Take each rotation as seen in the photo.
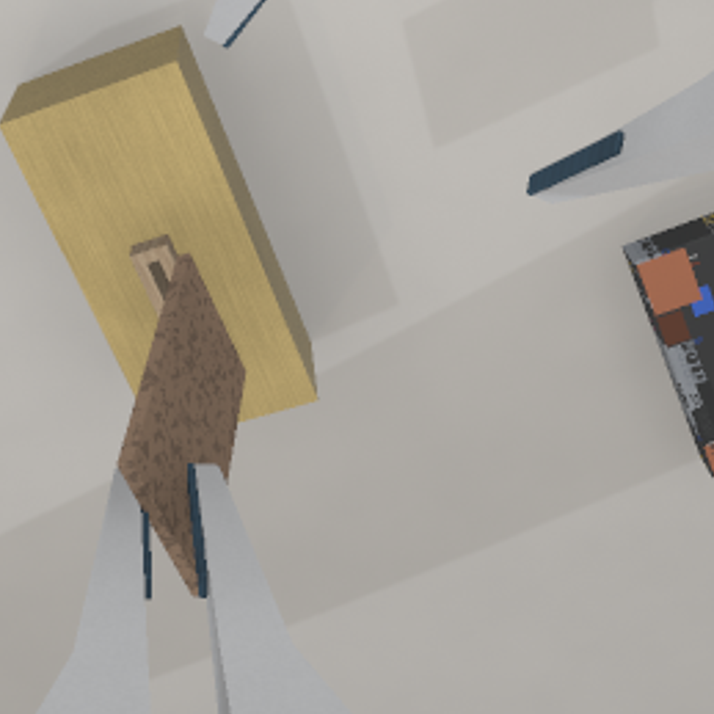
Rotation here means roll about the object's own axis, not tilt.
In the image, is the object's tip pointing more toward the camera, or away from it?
Away
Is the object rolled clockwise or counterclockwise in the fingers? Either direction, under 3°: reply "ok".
Counterclockwise
